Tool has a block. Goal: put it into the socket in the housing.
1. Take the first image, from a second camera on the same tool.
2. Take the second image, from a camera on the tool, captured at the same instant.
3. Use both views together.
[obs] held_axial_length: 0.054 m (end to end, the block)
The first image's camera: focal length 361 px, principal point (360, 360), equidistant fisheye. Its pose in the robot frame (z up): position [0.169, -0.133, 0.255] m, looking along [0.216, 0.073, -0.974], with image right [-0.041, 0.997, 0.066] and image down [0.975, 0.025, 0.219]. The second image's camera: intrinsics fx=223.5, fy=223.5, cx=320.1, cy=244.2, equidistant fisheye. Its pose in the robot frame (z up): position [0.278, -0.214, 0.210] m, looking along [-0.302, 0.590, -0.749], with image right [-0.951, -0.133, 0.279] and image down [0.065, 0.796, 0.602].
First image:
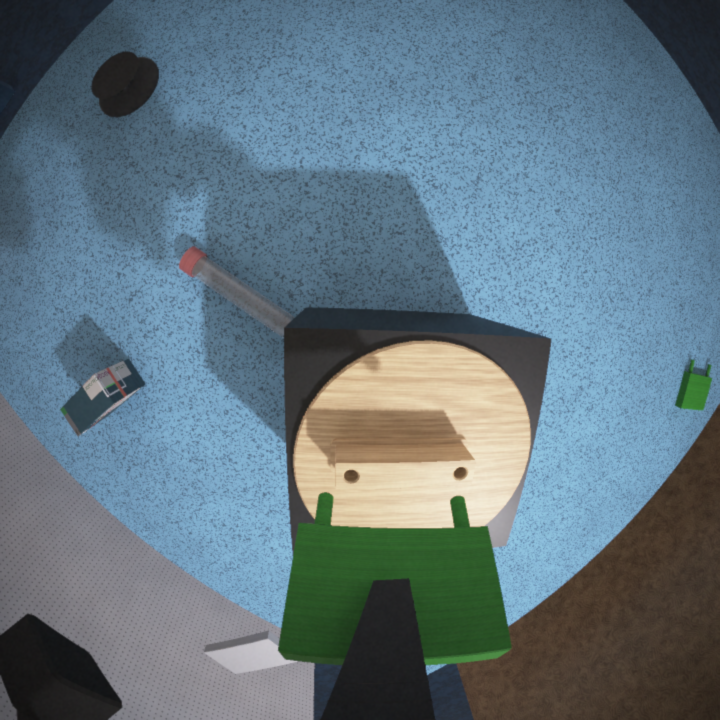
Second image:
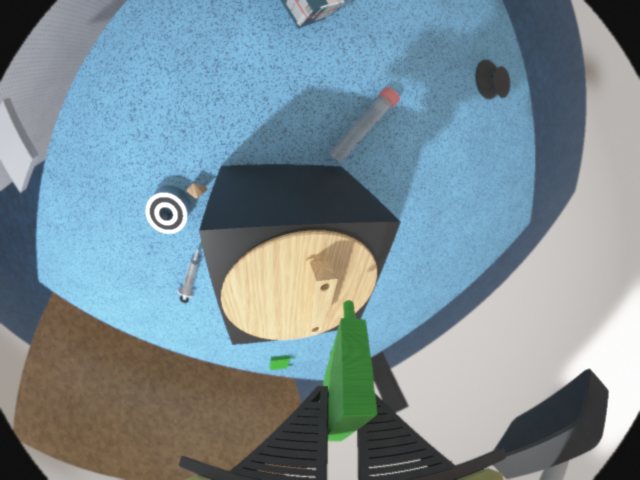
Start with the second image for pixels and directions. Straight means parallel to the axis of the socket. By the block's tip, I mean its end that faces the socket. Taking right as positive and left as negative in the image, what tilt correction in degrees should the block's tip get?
-16.0°
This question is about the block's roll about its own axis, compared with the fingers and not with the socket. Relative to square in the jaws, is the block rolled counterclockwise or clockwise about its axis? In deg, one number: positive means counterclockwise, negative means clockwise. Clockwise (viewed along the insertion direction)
-10.9
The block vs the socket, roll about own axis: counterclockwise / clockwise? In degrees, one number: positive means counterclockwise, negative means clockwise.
0.8
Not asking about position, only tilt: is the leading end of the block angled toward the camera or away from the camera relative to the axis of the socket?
away
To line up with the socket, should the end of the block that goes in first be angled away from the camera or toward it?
toward
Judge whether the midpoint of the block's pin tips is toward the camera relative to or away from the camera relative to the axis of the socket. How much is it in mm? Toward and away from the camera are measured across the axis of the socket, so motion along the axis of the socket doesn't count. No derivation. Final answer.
toward, 7 mm
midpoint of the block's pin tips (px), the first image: (392, 498)
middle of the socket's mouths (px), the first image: (407, 475)
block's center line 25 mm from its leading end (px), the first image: (394, 565)
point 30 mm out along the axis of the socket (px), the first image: (424, 522)
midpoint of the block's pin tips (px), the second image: (340, 330)
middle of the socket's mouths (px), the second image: (320, 311)
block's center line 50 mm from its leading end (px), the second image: (342, 422)
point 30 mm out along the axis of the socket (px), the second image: (336, 354)
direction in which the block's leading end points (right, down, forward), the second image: [0.04, -0.52, 0.85]
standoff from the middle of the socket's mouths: 21 mm
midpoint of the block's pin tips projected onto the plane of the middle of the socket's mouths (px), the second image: (328, 301)
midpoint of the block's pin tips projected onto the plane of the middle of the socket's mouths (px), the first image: (384, 467)
